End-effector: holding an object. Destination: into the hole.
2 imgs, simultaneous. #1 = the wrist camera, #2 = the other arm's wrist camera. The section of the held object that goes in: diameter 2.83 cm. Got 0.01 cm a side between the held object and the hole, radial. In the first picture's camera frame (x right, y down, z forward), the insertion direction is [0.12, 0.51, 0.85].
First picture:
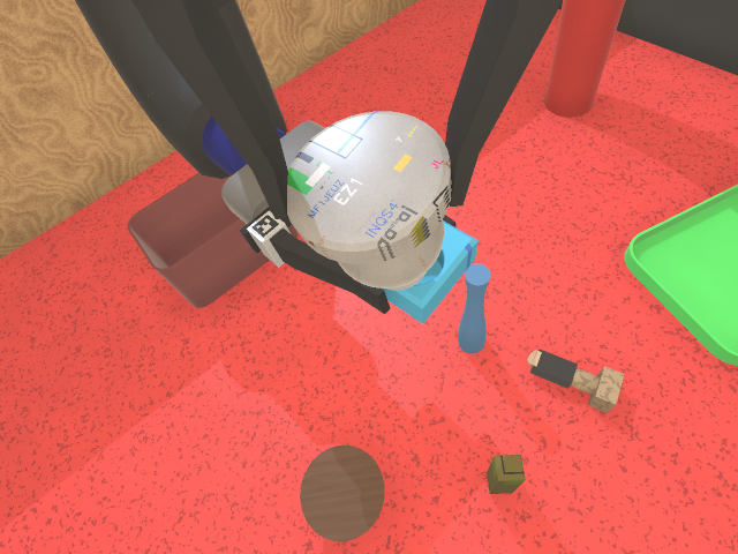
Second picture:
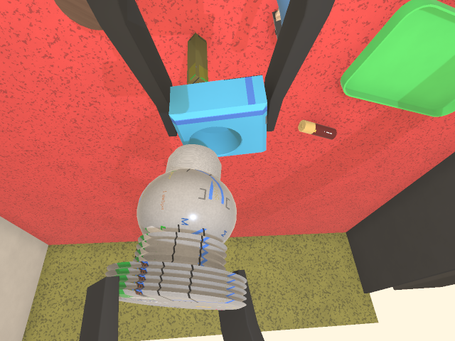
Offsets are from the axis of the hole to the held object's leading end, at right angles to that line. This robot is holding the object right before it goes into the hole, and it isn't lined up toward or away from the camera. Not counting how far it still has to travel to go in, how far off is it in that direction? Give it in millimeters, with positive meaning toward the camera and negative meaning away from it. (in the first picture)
+8.3 mm
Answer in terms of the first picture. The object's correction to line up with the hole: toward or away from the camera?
Away
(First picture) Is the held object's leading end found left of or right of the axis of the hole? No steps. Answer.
Left
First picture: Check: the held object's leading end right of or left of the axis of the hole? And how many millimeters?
7.2 mm left
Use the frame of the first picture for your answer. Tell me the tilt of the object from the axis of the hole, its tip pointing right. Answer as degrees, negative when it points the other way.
7
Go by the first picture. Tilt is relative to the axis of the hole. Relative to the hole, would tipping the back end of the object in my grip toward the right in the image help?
Yes
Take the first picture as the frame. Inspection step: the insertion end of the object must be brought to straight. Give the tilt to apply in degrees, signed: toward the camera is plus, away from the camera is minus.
3°
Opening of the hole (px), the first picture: [415, 258]
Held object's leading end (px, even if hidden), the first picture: [400, 266]
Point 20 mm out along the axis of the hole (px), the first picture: [413, 236]
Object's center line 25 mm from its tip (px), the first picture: [390, 240]
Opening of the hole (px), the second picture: [215, 142]
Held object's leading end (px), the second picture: [196, 156]
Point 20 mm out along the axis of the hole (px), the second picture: [217, 175]
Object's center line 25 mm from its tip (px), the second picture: [189, 199]
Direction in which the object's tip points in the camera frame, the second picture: [0.06, -0.85, 0.53]
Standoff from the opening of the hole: 7.6 mm
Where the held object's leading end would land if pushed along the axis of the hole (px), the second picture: [195, 144]
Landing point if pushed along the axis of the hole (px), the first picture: [401, 274]
